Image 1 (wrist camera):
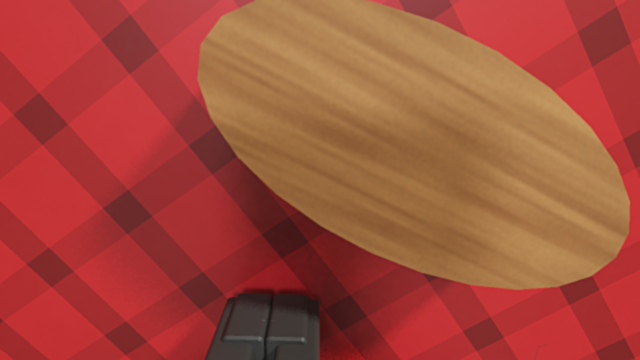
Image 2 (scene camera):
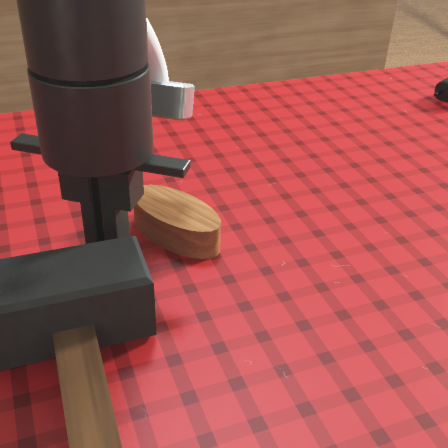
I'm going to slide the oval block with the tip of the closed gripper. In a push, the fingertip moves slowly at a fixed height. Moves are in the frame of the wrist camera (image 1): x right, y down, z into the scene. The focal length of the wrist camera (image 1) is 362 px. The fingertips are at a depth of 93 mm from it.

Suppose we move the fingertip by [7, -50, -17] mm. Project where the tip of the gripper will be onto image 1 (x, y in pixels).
[296, 124]

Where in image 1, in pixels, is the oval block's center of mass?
[411, 145]

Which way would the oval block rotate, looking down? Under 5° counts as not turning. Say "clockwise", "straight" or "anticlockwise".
clockwise
